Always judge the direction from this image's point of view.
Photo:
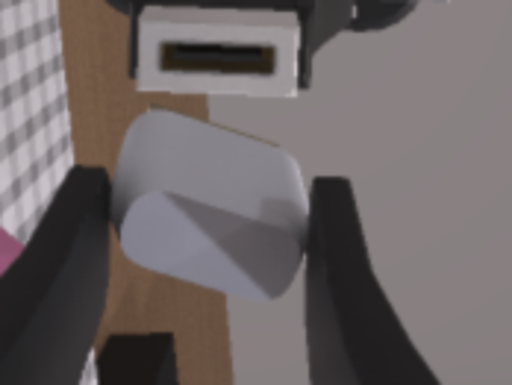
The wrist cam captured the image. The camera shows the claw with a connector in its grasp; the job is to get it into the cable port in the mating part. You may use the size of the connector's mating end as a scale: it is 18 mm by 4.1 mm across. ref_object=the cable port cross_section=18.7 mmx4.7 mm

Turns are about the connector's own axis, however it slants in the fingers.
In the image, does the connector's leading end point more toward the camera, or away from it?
away

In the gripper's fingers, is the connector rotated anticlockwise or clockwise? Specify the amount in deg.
18° clockwise
